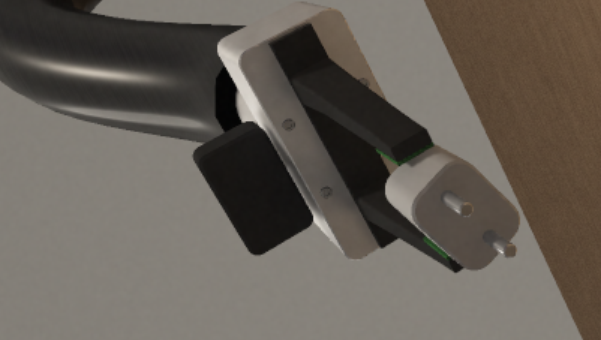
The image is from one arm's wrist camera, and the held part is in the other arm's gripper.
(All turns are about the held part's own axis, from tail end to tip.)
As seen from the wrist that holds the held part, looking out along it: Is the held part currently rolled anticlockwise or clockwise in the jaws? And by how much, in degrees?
Clockwise, 18 degrees
